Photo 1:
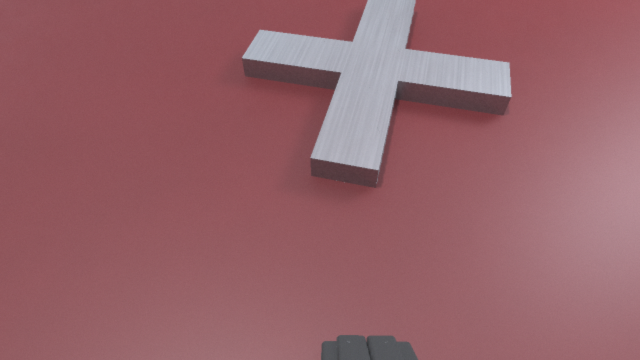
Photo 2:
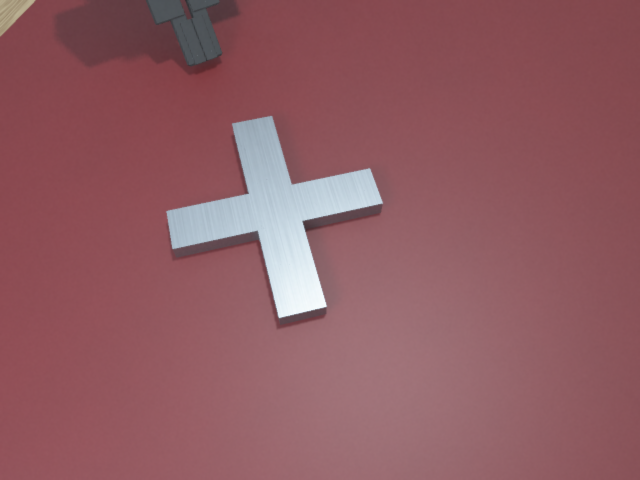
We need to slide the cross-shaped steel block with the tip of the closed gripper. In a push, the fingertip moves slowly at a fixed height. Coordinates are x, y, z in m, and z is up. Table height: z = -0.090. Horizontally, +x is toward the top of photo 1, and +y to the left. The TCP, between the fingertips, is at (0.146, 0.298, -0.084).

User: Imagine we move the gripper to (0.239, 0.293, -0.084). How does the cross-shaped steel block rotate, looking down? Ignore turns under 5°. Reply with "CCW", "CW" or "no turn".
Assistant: no turn
